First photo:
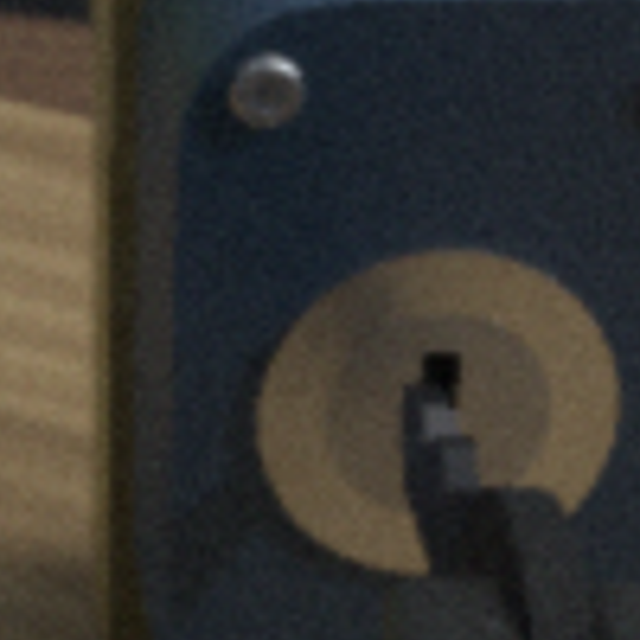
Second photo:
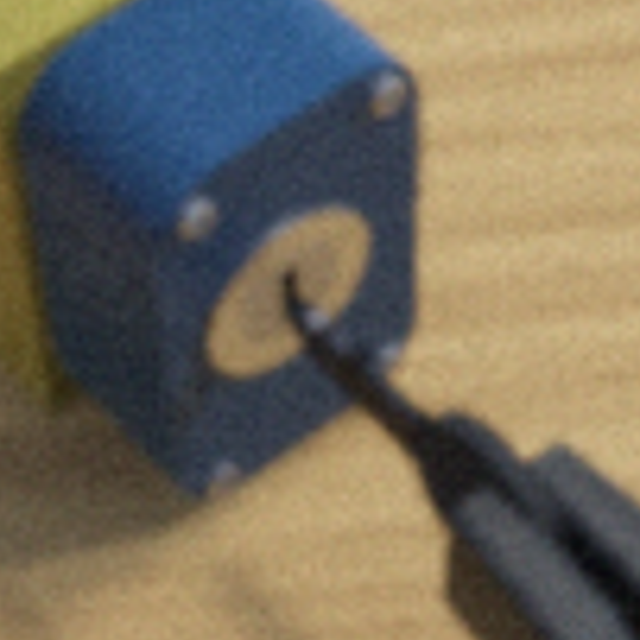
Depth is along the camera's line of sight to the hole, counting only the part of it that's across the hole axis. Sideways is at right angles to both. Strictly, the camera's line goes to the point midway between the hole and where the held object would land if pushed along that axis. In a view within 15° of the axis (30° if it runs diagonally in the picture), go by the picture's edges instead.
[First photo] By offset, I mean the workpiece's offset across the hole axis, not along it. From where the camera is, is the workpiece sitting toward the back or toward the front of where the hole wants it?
front
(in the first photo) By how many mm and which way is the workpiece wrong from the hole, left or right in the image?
1 mm left
